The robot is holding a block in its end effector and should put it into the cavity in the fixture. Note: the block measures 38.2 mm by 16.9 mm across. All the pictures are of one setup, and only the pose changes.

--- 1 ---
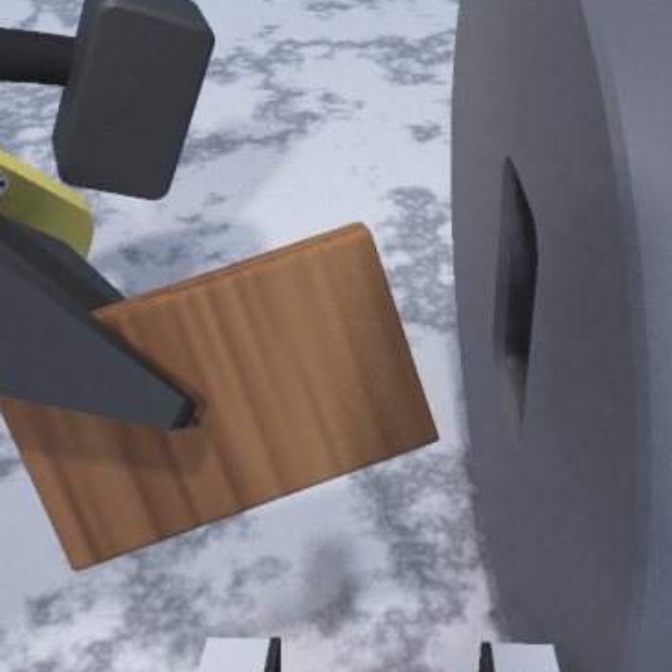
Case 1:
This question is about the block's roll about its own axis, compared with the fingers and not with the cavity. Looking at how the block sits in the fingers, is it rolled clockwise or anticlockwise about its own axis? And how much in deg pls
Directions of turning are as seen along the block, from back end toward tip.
clockwise, 19 deg
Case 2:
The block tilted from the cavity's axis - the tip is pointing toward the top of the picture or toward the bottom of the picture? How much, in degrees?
up, 15 deg
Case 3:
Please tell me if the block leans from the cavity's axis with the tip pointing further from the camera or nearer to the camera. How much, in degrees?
0 deg
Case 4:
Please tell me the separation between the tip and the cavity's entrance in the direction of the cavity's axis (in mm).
20 mm

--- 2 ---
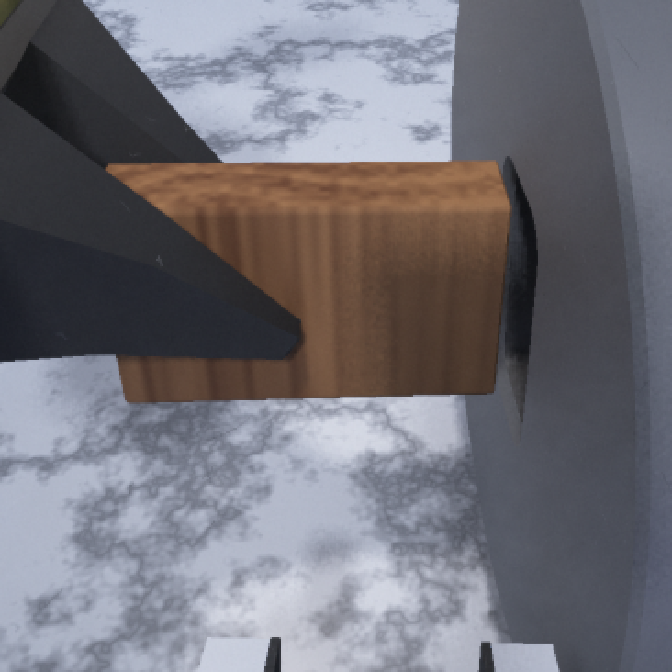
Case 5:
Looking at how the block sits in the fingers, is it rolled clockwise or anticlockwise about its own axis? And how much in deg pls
0 deg
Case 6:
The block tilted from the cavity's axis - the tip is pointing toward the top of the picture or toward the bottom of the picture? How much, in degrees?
down, 3 deg
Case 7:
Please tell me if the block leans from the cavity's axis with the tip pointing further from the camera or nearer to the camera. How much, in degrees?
nearer, 1 deg
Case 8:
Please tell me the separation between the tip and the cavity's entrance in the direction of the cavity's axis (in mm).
2 mm

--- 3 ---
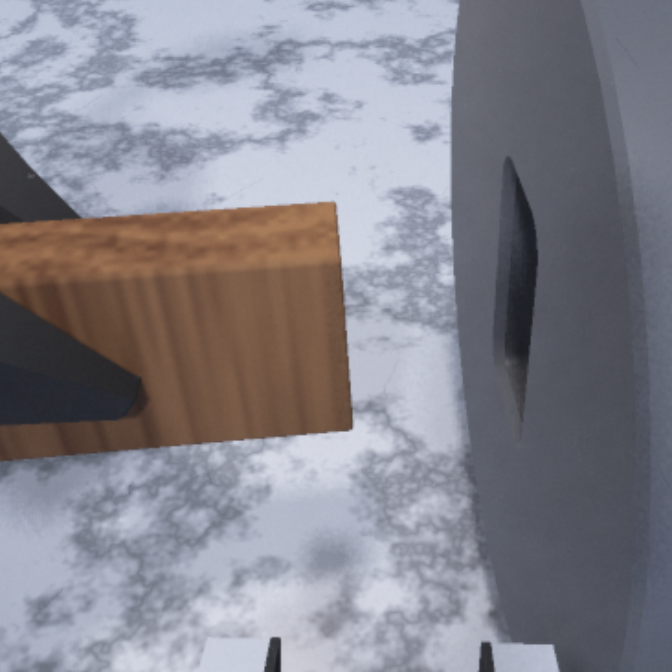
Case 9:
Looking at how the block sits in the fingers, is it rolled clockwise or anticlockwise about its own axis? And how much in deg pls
0 deg
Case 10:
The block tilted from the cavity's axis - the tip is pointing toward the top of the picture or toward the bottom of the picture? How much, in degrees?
0 deg
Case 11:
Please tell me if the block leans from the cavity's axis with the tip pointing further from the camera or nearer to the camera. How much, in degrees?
0 deg
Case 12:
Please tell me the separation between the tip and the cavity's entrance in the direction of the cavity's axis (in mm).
29 mm
